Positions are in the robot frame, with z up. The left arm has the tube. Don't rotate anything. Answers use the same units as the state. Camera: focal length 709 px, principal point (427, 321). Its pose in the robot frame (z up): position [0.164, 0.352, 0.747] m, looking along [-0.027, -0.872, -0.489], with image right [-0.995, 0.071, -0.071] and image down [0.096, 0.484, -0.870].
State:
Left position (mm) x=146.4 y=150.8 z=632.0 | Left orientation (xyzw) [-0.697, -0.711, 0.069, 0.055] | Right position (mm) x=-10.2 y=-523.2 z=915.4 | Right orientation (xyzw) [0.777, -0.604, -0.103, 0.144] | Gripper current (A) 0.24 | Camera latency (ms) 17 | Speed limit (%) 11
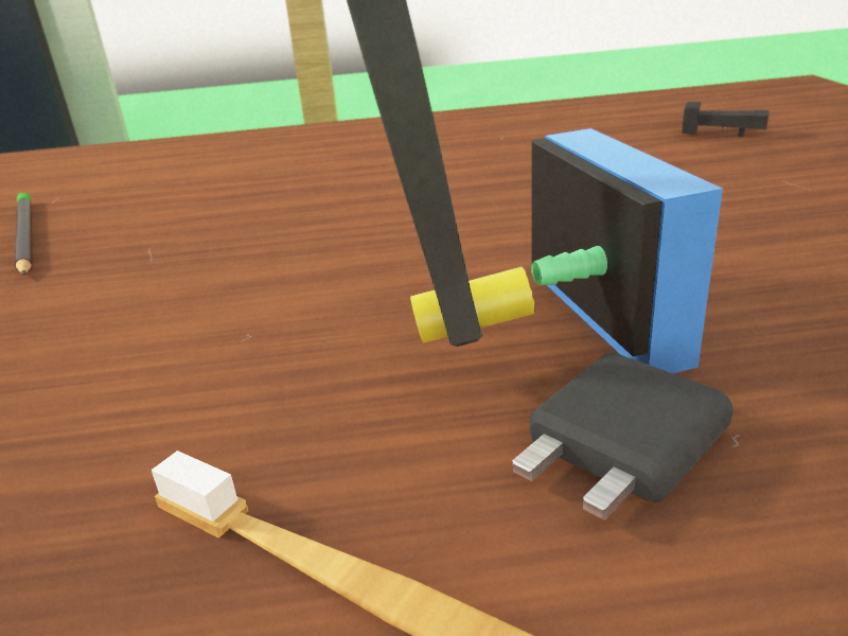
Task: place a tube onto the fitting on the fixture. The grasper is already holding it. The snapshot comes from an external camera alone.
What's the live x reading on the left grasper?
146.4
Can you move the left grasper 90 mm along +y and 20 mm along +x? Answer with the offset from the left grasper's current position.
x=20.0 y=90.0 z=0.0
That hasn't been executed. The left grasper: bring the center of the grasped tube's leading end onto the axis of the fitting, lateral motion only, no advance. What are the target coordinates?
x=147.1 y=147.7 z=635.7
